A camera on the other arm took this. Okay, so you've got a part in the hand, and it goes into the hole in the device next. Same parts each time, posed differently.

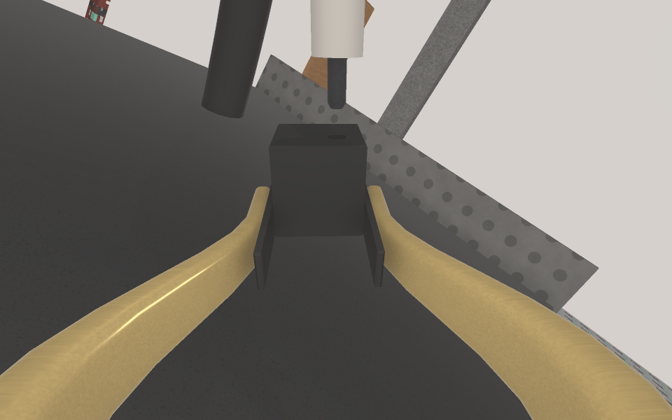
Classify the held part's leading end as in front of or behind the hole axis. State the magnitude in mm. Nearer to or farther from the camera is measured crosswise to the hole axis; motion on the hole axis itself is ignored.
2 mm in front
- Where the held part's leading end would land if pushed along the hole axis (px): [336, 138]
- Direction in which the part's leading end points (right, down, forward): [-0.01, 0.90, 0.44]

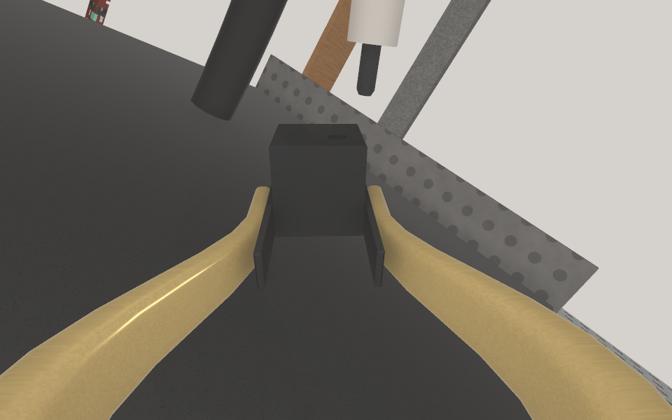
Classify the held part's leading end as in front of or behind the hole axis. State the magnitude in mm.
2 mm behind
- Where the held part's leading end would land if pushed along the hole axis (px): [362, 135]
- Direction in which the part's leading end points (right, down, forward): [-0.11, 0.89, 0.44]

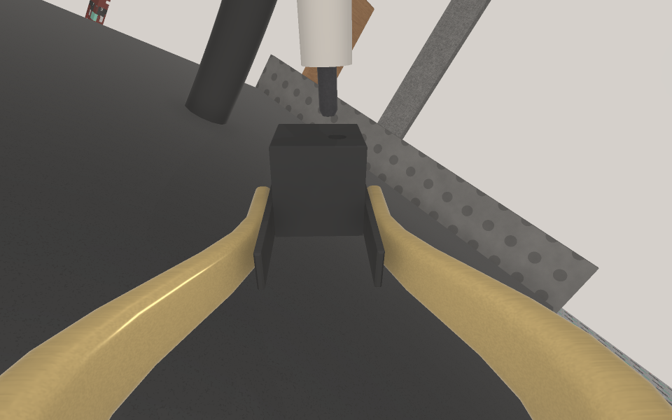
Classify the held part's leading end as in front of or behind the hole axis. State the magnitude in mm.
2 mm in front
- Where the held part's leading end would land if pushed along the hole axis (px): [328, 138]
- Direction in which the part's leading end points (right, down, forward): [0.03, 0.89, 0.45]

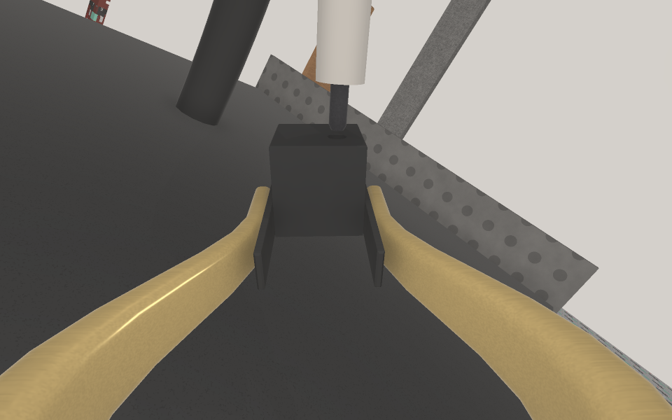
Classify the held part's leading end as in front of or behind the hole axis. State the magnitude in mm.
0 mm
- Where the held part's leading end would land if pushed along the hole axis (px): [337, 136]
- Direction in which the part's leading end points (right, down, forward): [-0.06, 0.90, 0.44]

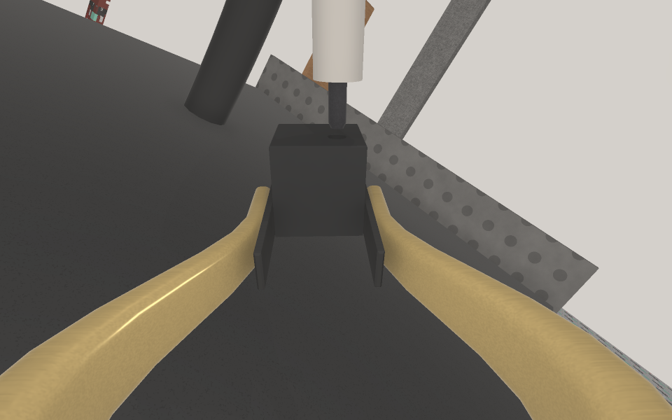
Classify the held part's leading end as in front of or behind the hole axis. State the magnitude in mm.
0 mm
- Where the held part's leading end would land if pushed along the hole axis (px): [337, 136]
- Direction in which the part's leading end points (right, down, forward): [-0.01, 0.90, 0.44]
